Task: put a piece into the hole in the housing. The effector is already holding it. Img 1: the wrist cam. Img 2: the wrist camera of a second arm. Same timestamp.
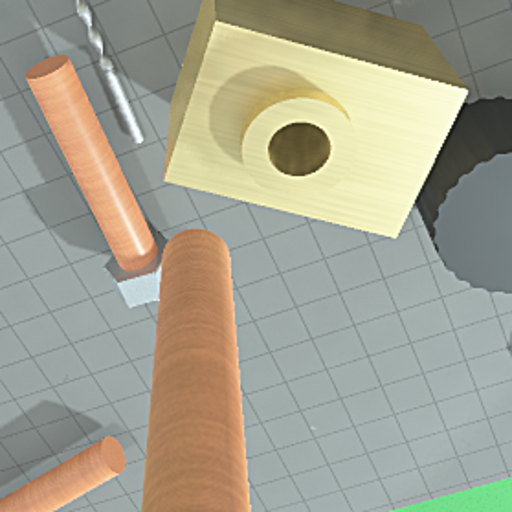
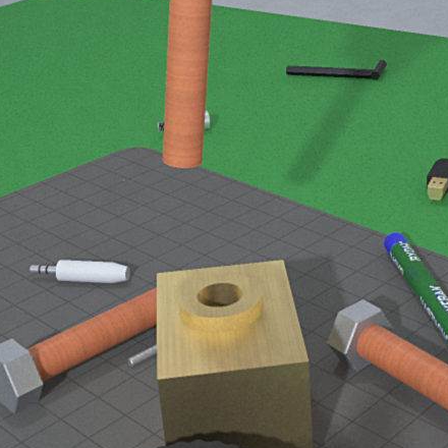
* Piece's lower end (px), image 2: (182, 160)
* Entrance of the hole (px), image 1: (299, 149)
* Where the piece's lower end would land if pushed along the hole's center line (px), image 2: (192, 263)
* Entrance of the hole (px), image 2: (220, 294)
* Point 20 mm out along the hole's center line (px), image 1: (309, 195)
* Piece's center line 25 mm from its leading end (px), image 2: (186, 90)
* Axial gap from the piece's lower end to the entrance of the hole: 40.2 mm

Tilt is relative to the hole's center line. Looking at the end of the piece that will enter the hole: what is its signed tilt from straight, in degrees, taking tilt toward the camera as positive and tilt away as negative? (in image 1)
-8°

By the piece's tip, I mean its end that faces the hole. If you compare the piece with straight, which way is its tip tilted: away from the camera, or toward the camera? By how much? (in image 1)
Away from the camera, 8 degrees
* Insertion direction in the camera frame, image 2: [0.04, 0.91, 0.41]
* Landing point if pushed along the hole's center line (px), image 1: (197, 153)
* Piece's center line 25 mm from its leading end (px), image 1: (195, 336)
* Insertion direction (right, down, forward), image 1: [-0.01, -0.41, 0.91]

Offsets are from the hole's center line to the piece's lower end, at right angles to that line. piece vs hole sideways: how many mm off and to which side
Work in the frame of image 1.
25.2 mm, left
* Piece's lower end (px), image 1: (196, 259)
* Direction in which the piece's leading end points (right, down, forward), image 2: [-0.10, 0.93, 0.36]

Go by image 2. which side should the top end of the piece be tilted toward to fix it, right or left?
left

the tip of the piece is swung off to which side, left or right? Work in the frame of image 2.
left
